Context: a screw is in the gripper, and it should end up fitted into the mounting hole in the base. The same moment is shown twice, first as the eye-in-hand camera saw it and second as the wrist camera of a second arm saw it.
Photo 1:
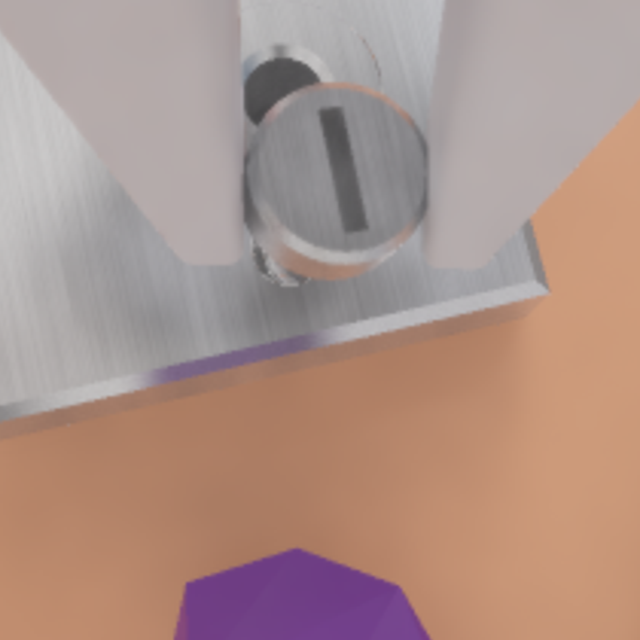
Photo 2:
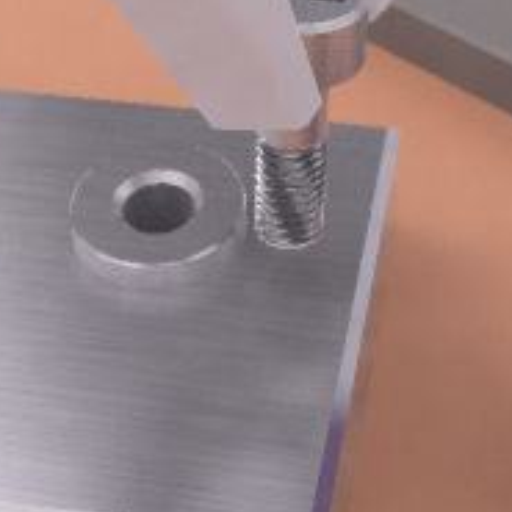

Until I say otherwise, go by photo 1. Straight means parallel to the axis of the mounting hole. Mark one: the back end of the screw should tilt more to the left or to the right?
left
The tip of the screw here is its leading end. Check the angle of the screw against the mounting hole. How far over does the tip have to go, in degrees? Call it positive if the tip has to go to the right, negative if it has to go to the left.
+8°
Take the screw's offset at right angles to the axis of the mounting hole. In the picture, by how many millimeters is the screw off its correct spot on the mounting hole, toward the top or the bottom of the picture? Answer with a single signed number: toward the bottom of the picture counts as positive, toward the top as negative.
+20.9 mm
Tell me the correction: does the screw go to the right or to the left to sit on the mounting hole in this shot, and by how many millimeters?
To the left, 0.7 millimeters
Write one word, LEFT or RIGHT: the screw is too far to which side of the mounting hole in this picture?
RIGHT
